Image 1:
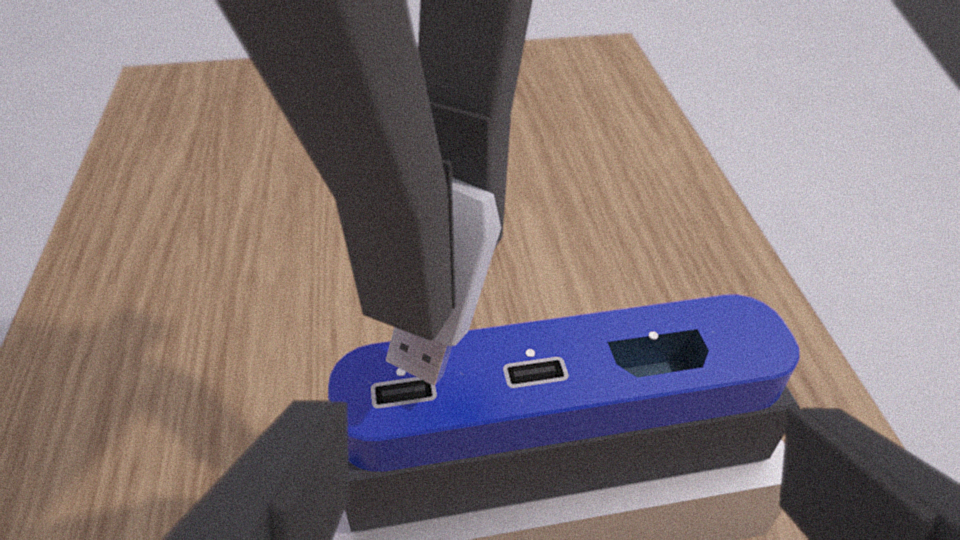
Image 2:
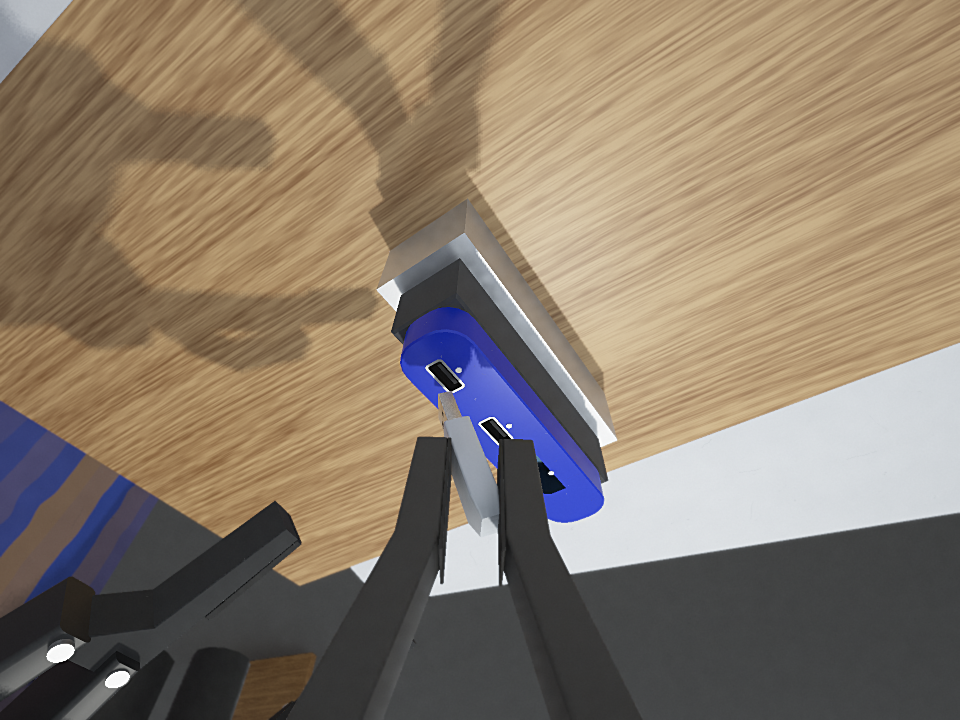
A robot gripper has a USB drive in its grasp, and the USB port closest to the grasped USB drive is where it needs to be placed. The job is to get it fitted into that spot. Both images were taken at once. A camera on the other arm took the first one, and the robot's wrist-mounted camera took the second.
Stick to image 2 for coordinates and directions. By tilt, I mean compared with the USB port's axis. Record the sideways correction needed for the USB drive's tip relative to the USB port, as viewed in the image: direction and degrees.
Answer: Right, 20.2°
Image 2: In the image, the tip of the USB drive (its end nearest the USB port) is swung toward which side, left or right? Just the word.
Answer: left
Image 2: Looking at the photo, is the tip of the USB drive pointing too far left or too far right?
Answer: It's pointing too far left.
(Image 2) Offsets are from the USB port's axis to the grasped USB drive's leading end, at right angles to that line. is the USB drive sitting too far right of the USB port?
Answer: yes
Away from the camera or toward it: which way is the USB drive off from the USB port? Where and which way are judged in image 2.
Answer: away
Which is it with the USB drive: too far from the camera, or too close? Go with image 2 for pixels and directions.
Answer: Too far from the camera, 3 mm.
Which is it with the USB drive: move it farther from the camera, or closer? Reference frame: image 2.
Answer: Move it closer to the camera, 3 mm.
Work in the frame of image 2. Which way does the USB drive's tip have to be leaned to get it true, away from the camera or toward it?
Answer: Away
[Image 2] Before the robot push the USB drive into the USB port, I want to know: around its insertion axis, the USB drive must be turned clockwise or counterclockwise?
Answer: Counterclockwise
